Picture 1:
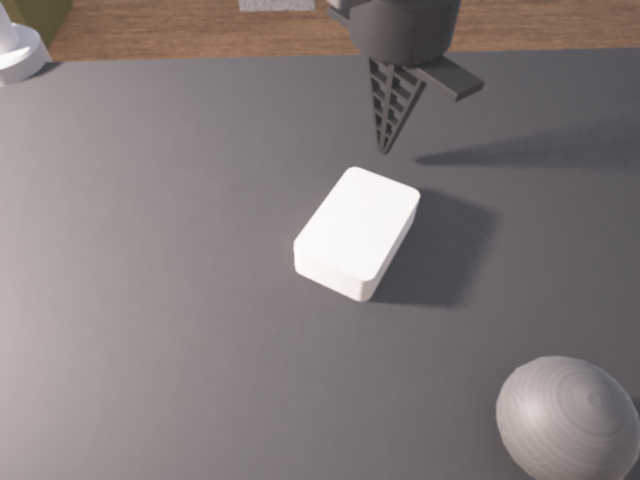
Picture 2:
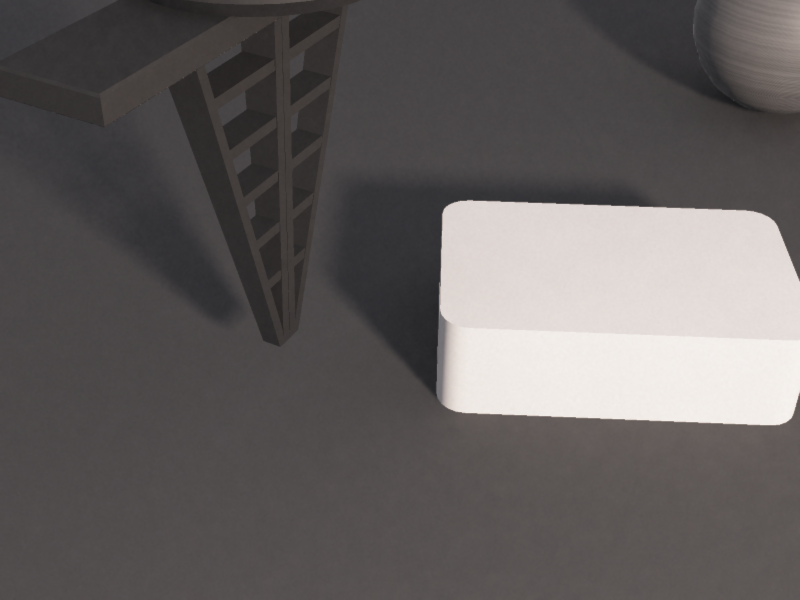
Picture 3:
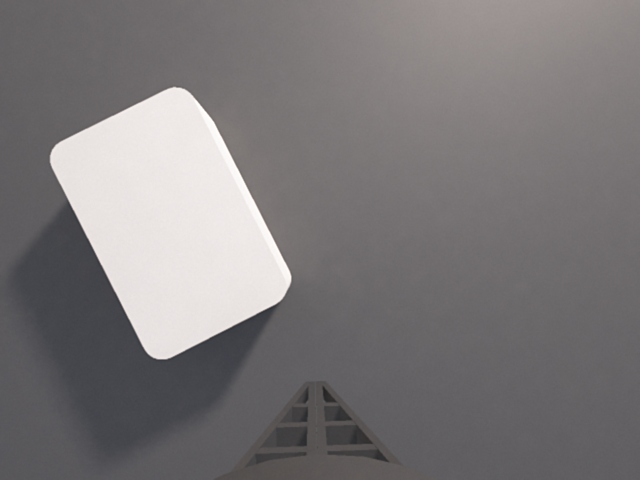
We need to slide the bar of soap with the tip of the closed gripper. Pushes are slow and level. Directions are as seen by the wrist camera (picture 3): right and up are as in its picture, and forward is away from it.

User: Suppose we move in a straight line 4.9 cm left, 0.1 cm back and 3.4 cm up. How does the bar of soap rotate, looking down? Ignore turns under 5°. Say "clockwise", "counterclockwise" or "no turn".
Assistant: clockwise
